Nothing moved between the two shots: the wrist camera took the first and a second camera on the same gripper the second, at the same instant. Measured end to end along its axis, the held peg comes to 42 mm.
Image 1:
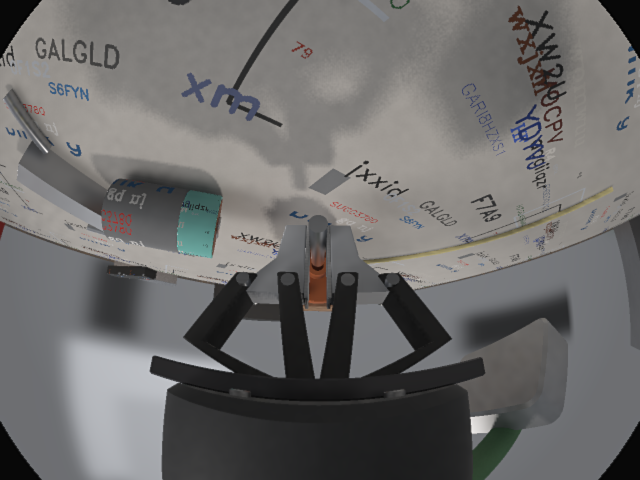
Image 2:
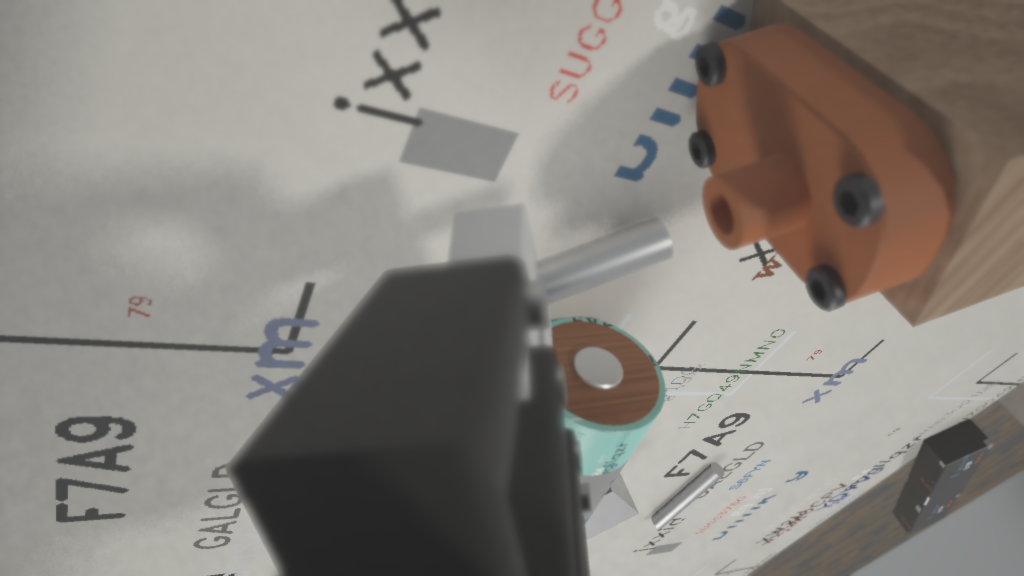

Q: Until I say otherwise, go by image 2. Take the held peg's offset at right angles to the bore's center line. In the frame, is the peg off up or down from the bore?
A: down
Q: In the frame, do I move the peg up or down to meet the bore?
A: up
